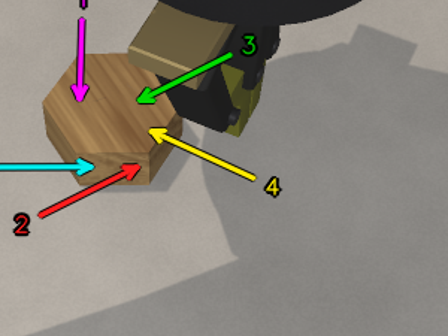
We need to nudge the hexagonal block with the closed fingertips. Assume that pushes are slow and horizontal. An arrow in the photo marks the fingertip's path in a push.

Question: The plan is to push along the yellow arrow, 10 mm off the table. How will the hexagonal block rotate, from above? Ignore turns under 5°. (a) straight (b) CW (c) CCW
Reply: a
